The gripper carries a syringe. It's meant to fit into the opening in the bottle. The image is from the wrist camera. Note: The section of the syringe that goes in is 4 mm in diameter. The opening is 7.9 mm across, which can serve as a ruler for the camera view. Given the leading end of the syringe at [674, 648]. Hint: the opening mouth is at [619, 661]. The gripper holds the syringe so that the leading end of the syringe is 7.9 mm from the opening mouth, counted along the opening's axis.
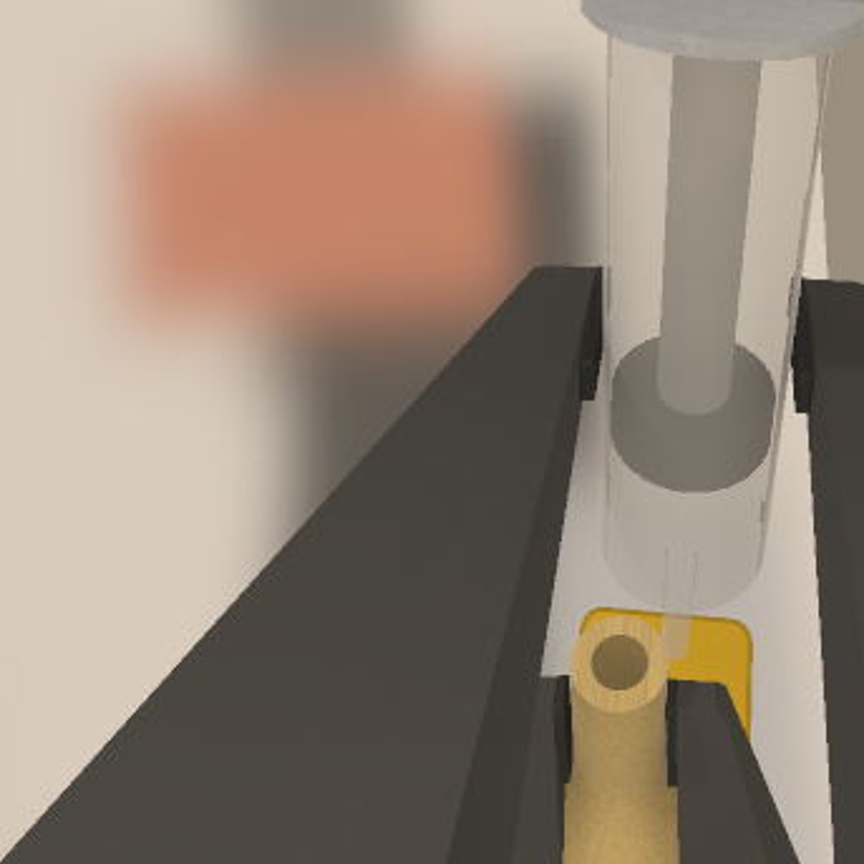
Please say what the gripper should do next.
Move the syringe 7.3 mm left and 2.8 mm to the far side. Then slide it straight in.
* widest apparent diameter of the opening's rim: 58 px
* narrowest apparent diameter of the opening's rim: 55 px
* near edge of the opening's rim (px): [618, 690]
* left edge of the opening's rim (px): [591, 661]
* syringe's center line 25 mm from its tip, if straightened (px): [681, 519]
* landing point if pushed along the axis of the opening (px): [672, 683]
